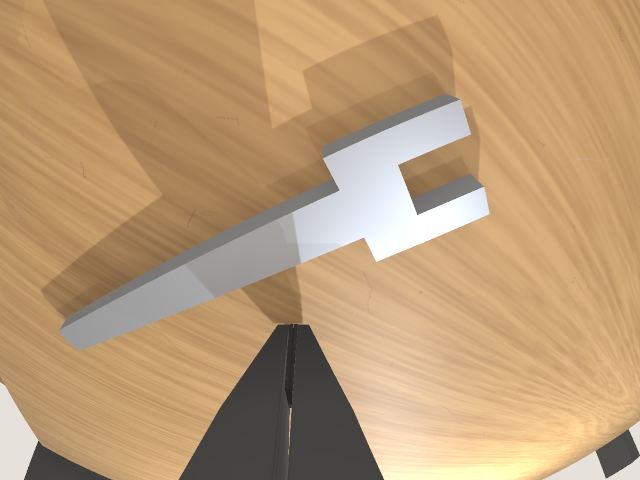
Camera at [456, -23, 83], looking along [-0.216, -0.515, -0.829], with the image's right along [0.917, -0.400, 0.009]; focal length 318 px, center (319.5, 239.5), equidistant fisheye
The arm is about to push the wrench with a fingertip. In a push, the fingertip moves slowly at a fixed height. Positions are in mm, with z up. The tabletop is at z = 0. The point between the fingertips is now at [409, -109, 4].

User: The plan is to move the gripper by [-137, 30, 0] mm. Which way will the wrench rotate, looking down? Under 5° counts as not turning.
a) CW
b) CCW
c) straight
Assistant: c

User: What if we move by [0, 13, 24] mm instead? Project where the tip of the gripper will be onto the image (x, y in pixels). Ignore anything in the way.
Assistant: [273, 369]

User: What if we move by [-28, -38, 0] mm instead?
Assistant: [278, 391]
